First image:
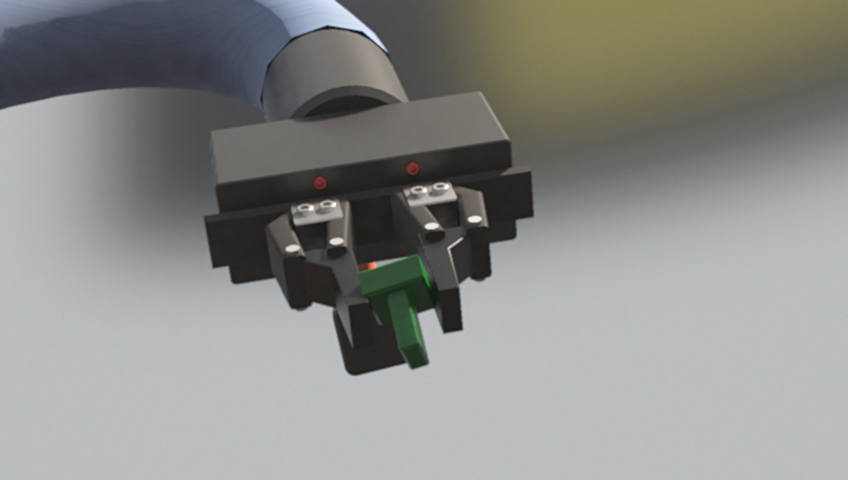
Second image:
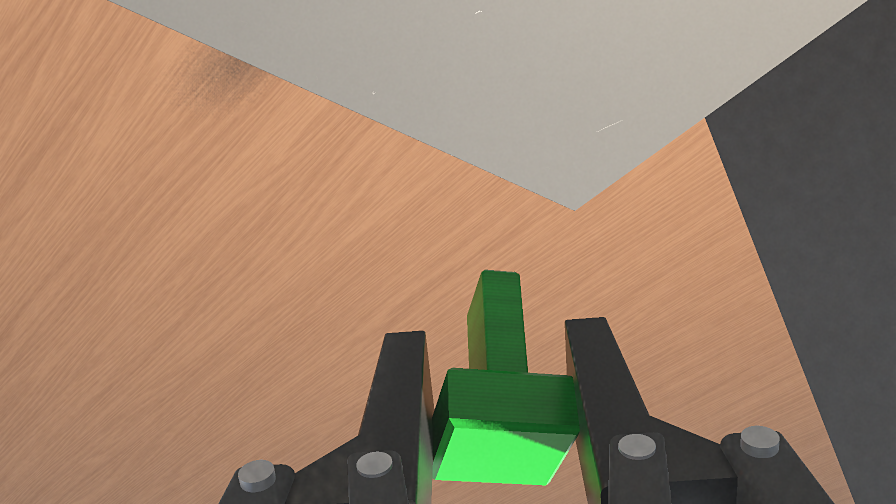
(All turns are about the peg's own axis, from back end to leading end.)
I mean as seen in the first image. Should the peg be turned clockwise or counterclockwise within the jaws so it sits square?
clockwise

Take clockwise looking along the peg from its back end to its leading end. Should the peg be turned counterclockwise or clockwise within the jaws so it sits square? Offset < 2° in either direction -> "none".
counterclockwise

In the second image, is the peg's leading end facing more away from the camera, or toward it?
away

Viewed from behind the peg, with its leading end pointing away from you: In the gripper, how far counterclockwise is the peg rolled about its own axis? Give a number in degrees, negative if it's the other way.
-14
